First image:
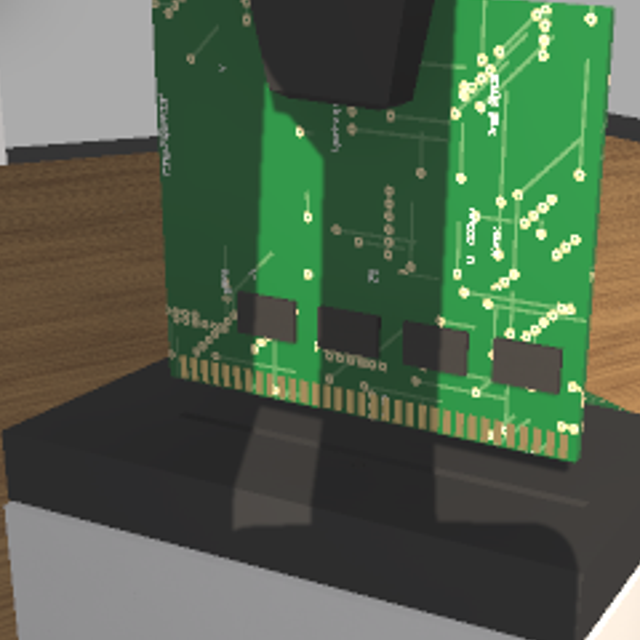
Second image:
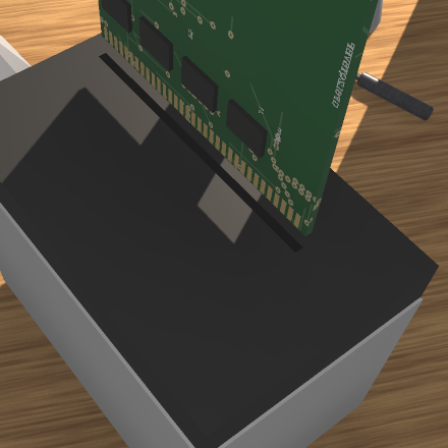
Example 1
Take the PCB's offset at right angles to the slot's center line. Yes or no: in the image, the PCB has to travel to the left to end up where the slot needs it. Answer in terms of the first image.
No
